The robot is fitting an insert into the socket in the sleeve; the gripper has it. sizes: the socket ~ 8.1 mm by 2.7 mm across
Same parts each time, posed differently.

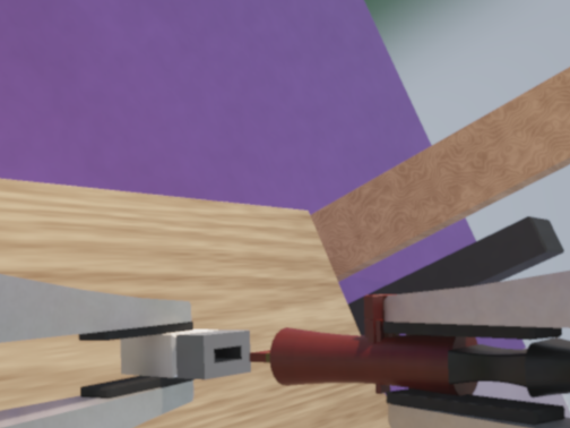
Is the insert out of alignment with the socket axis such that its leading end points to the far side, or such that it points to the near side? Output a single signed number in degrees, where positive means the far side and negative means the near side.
0
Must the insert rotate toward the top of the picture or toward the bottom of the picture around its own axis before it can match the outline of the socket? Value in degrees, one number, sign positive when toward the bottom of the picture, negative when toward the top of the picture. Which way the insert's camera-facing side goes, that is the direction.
0
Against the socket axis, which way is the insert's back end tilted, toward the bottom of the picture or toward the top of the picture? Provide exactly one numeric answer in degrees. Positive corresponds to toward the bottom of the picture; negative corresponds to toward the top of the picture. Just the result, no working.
0
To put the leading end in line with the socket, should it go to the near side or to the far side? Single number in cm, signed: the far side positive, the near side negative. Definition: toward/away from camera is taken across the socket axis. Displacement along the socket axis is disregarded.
0.0
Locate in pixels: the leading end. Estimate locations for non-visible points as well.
(260, 355)
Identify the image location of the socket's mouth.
(228, 354)

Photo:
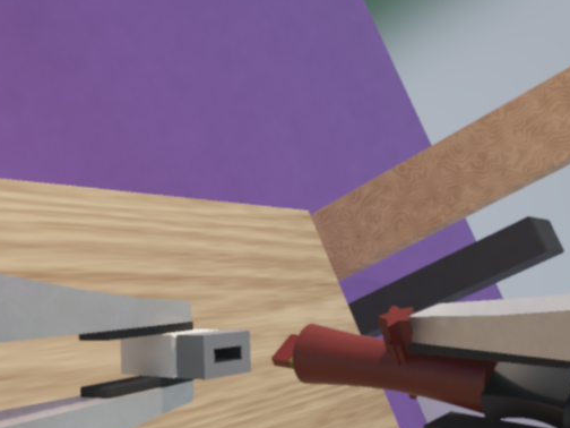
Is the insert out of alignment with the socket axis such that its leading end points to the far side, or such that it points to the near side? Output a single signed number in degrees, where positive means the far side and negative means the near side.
-1
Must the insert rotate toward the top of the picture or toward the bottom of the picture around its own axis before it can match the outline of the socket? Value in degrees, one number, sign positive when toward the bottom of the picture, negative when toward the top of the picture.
-34
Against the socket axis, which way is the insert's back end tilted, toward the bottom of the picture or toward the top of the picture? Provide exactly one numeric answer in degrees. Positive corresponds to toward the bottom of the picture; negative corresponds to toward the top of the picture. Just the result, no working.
+5
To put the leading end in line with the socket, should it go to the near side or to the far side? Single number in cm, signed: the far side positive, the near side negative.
0.0
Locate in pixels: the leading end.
(282, 349)
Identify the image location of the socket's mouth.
(228, 354)

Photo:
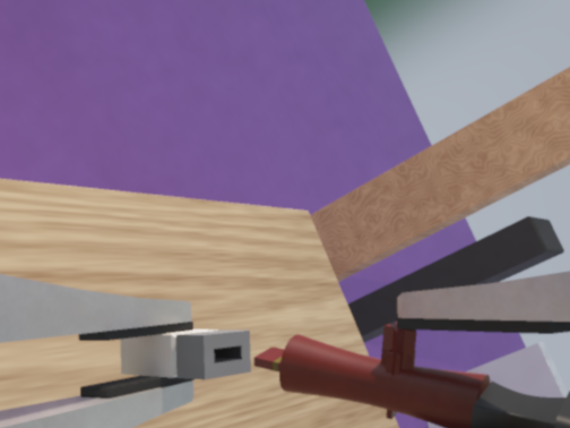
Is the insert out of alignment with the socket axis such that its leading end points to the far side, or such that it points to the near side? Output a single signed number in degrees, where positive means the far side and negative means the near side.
-12
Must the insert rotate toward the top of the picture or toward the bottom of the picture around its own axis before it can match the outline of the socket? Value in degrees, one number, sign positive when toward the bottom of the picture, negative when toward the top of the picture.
-10
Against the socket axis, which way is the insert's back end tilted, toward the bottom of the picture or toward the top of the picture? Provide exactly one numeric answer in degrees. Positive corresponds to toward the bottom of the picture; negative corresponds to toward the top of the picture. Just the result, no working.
+10
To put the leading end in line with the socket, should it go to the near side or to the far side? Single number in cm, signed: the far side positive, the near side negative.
0.0
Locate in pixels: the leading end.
(262, 356)
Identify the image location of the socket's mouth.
(228, 354)

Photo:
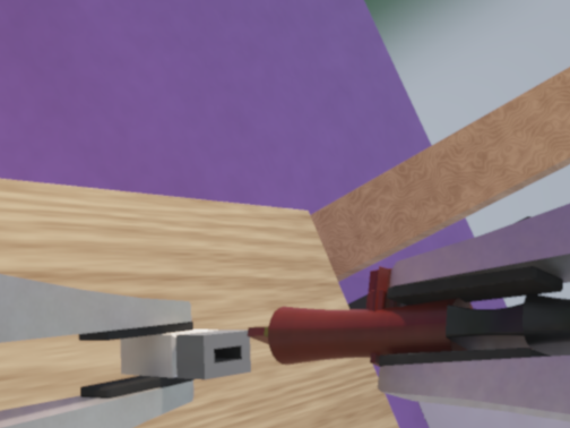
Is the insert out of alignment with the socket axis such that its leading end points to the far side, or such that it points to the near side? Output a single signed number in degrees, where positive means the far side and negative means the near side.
0
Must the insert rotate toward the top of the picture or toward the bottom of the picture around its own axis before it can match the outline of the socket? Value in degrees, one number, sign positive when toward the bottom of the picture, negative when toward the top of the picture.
+18
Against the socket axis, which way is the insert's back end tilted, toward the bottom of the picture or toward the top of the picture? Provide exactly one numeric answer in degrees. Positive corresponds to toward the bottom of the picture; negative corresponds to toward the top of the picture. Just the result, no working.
-2
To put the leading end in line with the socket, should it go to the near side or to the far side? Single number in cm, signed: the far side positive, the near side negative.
0.0
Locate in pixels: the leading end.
(258, 336)
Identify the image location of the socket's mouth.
(228, 354)

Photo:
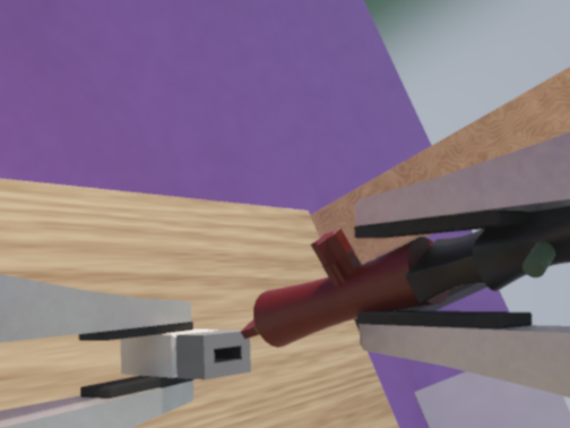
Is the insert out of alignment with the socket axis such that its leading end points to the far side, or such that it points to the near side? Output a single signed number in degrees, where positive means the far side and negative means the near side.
+8
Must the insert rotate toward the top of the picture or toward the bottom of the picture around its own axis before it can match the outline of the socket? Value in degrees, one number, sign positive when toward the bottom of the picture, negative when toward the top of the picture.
-28
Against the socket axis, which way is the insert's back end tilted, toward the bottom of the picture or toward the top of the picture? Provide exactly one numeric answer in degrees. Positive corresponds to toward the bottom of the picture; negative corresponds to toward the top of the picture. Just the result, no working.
-12
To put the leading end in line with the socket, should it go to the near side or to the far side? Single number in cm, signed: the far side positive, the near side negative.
0.0
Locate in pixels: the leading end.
(252, 325)
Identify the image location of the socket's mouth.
(228, 354)

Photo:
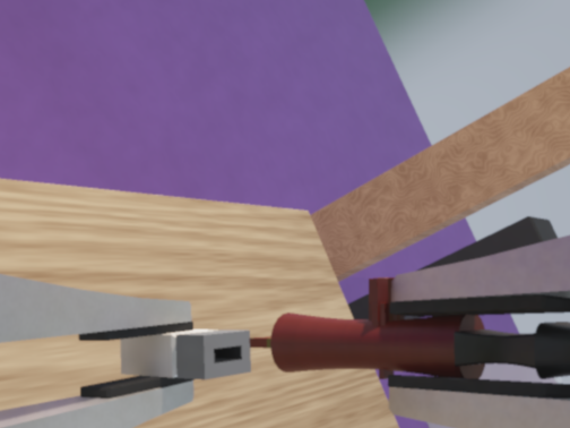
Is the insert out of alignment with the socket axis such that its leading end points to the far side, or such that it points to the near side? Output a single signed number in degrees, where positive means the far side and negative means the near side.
0
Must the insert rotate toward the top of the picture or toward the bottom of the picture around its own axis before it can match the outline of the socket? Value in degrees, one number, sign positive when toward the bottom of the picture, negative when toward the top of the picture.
+2
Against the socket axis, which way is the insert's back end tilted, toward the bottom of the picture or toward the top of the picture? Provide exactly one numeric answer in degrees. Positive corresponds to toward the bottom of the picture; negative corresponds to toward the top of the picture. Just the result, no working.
0
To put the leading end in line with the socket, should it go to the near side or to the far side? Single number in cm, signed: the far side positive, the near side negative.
+0.3
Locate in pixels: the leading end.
(261, 341)
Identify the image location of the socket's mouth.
(228, 354)

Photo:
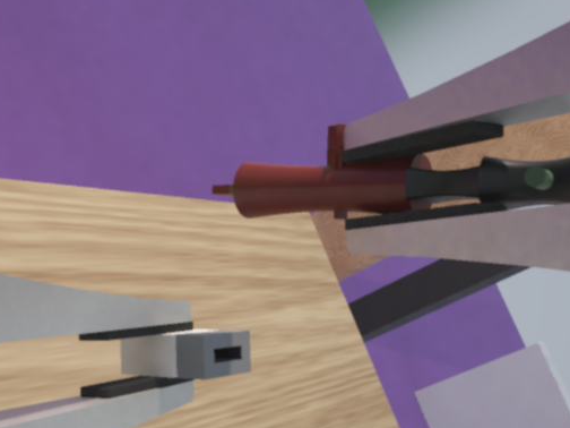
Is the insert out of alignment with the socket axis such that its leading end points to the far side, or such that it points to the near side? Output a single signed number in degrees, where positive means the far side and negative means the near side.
-4
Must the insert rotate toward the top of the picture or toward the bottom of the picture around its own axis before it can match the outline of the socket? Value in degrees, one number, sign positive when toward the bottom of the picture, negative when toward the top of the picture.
0
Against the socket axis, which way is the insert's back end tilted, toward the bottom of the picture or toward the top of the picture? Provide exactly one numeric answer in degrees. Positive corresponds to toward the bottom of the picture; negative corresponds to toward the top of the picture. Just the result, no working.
+4
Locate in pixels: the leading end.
(222, 191)
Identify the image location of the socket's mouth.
(228, 354)

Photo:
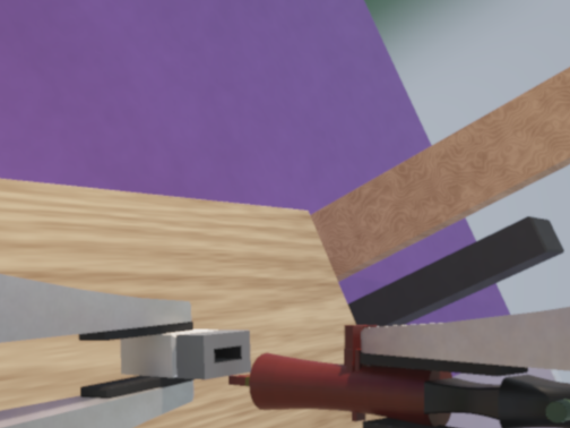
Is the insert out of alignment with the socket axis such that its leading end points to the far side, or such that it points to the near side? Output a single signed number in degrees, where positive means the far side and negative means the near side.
-3
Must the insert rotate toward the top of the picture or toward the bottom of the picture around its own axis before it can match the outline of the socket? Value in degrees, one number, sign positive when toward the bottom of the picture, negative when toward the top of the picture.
+4
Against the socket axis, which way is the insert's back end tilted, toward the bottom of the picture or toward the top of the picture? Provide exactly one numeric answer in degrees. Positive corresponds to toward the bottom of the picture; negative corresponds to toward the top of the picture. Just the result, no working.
+1
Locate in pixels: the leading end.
(239, 379)
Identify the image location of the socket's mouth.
(228, 354)
